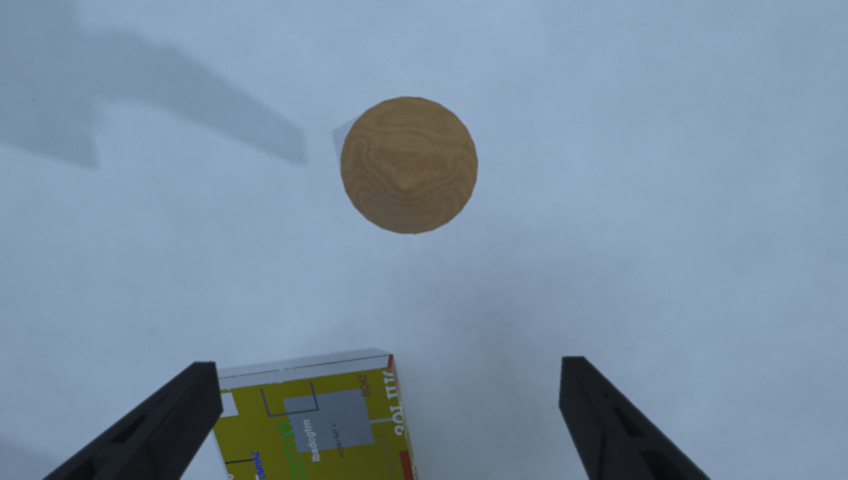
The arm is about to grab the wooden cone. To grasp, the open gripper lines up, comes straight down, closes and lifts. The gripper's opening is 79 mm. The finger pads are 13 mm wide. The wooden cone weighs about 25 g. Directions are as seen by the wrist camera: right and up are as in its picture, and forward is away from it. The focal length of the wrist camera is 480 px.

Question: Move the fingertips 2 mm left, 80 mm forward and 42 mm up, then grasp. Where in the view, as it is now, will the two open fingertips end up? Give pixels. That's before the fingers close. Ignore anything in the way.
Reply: (300, 221) and (498, 217)

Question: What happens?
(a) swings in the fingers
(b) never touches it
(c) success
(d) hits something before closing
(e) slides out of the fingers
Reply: e
